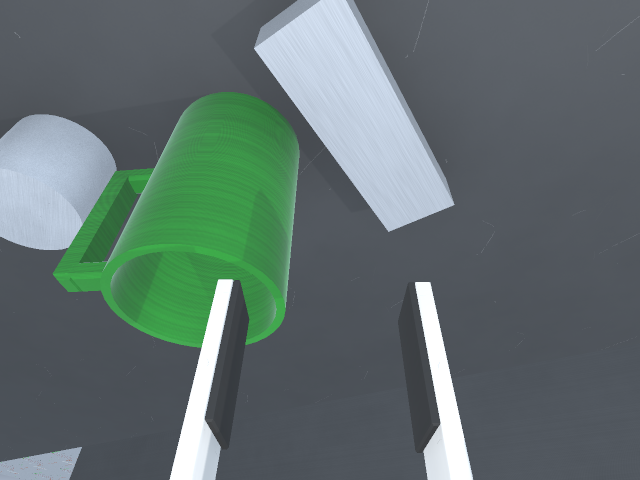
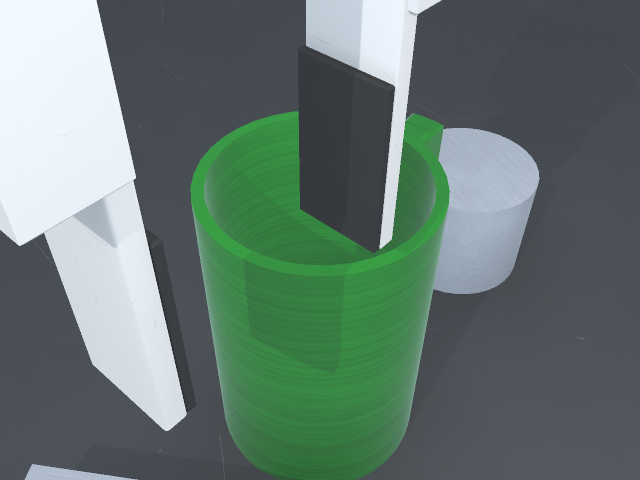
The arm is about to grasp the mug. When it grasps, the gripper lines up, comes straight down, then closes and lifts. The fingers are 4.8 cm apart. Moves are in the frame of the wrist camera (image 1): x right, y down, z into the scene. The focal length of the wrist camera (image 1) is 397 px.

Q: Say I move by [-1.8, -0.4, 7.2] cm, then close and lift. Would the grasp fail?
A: Yes
